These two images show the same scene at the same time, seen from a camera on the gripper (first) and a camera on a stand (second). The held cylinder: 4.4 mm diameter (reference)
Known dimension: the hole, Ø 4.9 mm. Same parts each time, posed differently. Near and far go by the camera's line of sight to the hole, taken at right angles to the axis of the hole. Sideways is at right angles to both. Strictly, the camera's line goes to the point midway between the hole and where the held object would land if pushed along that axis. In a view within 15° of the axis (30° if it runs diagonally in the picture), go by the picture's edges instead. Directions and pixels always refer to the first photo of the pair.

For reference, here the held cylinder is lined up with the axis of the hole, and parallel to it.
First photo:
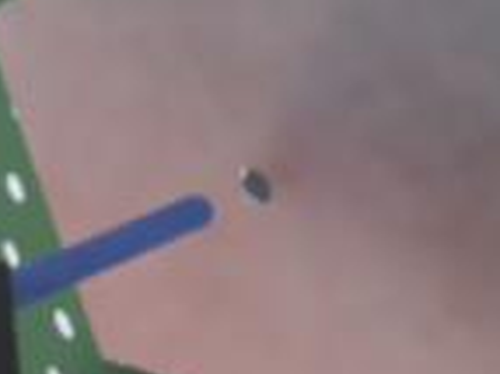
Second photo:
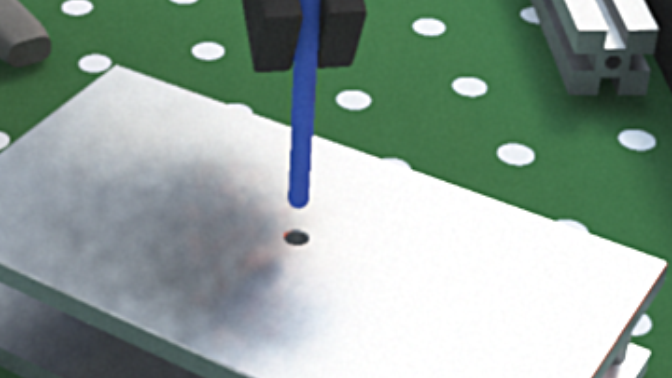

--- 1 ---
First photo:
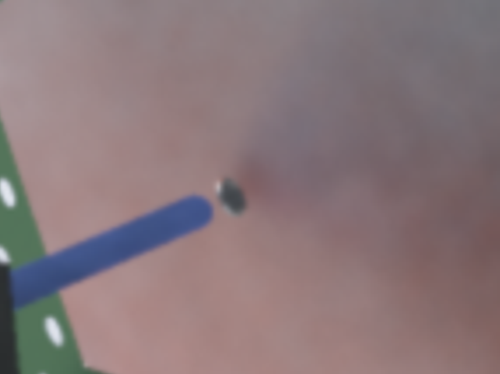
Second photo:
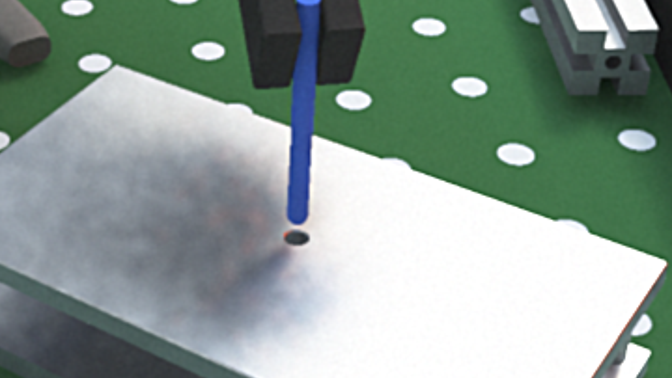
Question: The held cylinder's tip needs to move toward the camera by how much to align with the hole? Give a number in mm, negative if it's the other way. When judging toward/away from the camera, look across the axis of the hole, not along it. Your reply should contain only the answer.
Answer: -0.1
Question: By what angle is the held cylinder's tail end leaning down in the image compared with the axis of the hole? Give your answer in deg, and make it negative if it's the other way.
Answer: 1
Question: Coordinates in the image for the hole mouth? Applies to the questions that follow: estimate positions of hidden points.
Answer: [230, 197]
